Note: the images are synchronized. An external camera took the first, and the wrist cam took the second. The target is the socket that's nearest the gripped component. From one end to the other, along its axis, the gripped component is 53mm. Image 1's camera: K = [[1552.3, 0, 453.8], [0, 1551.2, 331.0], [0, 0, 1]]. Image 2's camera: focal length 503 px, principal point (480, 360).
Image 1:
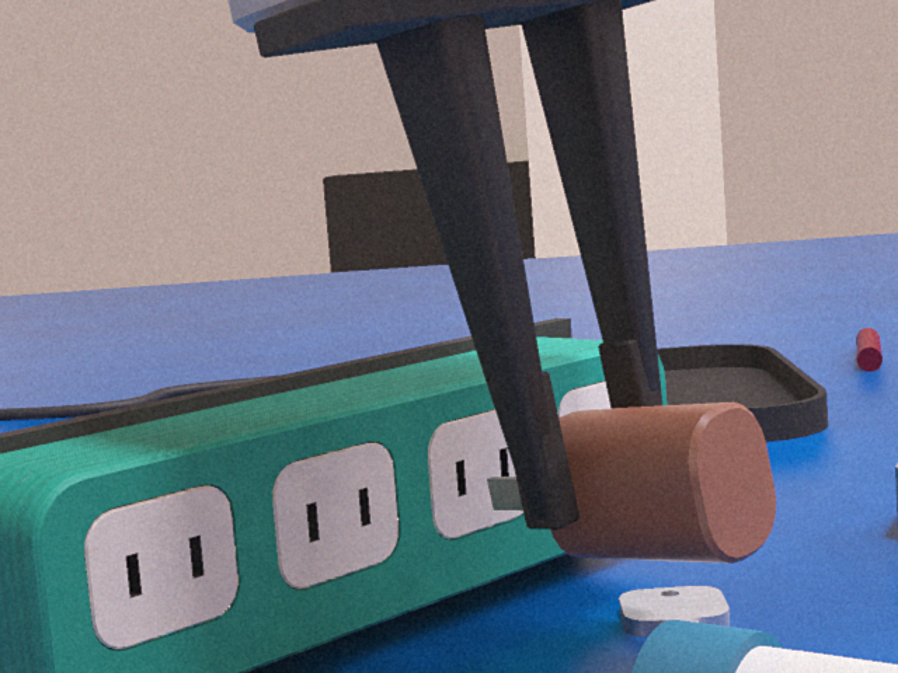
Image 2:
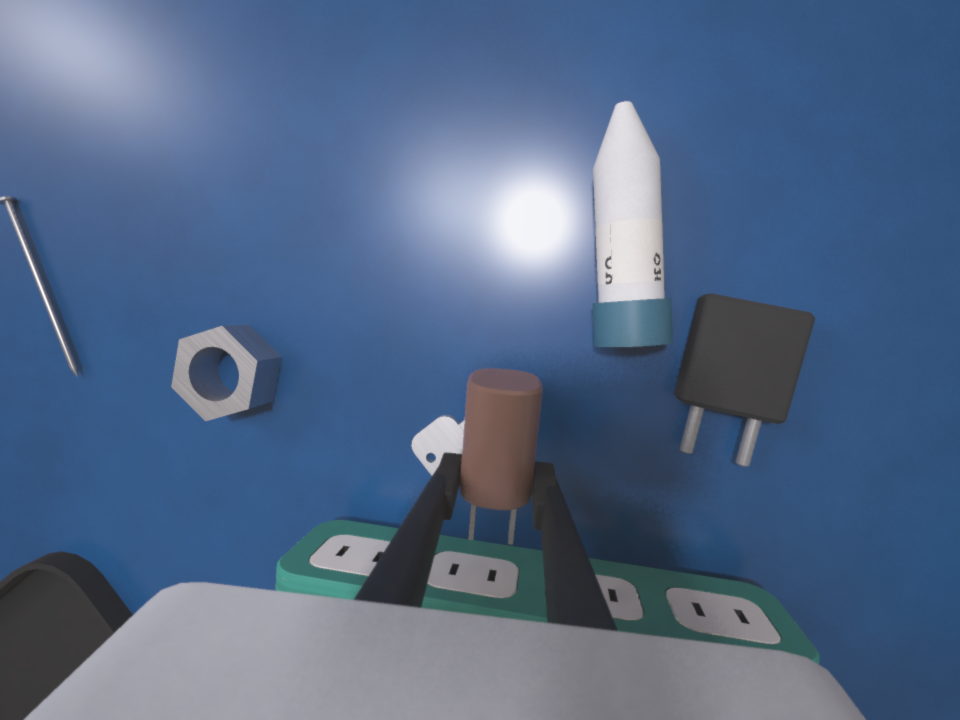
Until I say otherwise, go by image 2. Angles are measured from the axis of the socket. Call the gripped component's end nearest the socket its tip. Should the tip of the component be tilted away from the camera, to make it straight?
No
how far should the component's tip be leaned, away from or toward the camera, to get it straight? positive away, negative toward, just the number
-6°
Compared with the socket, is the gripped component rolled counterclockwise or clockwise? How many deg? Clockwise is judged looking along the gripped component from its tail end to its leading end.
counterclockwise, 5 degrees
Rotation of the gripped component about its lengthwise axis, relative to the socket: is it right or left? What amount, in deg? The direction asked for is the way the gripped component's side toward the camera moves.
right, 5 degrees
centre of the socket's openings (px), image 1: (483, 471)
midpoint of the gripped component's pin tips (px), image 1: (513, 484)
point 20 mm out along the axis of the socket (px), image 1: (556, 482)
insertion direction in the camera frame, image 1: [-0.71, -0.04, 0.71]
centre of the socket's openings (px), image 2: (472, 572)
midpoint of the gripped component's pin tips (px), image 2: (491, 537)
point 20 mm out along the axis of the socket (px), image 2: (478, 514)
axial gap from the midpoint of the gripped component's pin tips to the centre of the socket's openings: 12.8 mm
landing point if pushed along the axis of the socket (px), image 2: (487, 574)
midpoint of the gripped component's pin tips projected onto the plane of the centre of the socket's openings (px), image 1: (466, 477)
